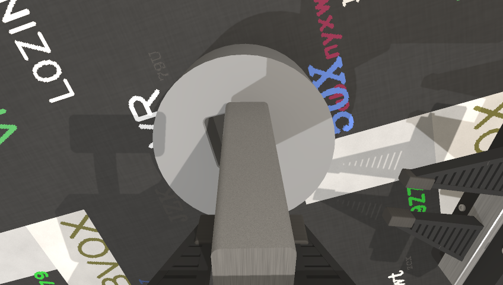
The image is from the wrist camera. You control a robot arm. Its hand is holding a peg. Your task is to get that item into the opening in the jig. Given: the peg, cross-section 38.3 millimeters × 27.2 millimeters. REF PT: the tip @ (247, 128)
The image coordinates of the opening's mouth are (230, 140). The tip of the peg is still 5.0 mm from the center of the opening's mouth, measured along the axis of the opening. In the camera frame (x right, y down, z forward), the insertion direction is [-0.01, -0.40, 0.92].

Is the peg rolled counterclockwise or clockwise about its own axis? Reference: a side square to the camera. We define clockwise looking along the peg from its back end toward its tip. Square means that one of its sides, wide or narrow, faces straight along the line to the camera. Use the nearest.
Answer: clockwise
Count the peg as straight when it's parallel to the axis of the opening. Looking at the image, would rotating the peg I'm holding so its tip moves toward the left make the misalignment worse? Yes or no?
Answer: Yes
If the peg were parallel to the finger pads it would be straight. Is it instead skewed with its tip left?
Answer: yes
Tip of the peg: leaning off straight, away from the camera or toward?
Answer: Toward
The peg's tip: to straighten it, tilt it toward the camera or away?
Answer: Away, by 6°.
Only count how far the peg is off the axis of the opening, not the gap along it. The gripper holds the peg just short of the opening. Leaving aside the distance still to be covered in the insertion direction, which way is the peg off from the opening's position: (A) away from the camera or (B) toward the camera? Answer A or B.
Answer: B
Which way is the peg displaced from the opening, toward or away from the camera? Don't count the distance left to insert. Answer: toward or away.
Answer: toward
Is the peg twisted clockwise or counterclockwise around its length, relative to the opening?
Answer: clockwise
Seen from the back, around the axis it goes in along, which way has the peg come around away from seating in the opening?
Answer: Clockwise
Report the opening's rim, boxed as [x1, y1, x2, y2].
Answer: [202, 109, 256, 168]
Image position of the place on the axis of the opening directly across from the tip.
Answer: (230, 143)
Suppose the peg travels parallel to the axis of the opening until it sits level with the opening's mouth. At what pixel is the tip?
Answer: (247, 126)
